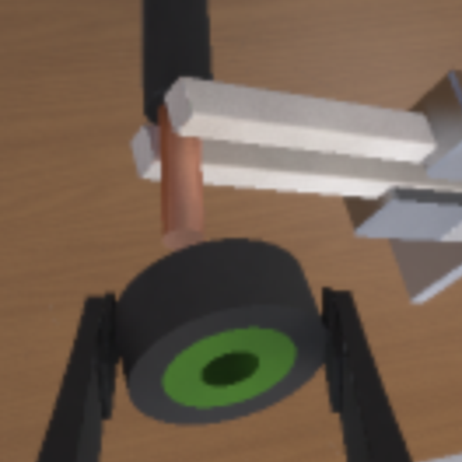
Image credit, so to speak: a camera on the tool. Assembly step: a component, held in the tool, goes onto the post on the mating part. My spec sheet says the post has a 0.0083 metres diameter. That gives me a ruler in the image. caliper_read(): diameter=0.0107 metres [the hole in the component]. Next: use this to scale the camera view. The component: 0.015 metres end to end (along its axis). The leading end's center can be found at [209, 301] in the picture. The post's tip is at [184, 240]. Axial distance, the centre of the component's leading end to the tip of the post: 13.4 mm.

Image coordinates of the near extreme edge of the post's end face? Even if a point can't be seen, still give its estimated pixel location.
[183, 228]
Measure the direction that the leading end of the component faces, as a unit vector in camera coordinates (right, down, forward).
[-0.25, -0.77, 0.59]
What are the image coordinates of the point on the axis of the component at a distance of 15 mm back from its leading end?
[229, 368]
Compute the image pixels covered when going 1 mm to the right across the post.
5.2
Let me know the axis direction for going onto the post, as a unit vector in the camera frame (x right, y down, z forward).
[-0.06, -0.88, 0.47]
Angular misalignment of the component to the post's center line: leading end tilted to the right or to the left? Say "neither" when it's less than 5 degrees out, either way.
Left
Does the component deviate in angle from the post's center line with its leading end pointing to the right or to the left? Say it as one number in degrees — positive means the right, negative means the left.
-12
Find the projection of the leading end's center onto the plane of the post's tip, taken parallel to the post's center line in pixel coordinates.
[205, 239]
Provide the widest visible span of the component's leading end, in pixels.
198 px
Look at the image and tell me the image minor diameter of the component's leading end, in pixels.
114 px
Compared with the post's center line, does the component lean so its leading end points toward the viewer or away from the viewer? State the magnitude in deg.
Away, 9 degrees
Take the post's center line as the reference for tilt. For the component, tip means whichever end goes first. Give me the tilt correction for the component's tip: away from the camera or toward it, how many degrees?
Toward the camera, 9°
